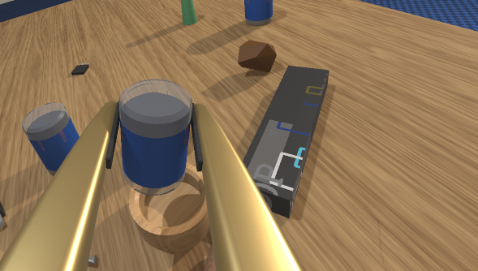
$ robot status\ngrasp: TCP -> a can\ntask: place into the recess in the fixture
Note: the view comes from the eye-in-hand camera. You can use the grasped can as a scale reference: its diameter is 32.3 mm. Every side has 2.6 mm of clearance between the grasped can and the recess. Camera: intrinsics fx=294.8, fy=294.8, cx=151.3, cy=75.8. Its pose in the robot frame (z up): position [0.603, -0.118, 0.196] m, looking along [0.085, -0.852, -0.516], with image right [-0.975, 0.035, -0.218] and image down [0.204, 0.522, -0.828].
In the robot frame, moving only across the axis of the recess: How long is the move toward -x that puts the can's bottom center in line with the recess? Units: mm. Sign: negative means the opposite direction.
4
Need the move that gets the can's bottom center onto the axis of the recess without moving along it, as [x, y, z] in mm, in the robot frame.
[-3.5, -4.3, 0.0]
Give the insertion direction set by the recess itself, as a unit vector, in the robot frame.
[0.00, 0.00, -1.00]
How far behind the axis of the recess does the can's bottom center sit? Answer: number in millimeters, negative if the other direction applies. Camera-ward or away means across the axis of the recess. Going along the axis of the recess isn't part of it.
-4
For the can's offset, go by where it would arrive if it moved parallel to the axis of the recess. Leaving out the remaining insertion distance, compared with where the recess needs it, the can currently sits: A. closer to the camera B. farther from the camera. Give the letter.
A
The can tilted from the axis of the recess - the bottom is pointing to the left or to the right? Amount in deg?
left, 13°
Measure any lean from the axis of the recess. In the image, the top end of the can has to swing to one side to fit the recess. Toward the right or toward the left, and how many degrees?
Toward the left, 13°
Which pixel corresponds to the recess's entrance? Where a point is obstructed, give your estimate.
(169, 193)
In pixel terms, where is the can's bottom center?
(153, 171)
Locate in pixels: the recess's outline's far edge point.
(161, 169)
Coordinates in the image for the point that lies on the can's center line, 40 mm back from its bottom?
(155, 110)
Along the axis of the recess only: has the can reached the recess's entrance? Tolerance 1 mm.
no
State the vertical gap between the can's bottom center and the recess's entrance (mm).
26 mm
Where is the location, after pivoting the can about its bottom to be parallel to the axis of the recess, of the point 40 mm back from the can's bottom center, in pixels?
(134, 112)
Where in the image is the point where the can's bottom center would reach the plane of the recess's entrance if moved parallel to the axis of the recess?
(163, 201)
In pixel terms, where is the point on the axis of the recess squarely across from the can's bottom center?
(160, 163)
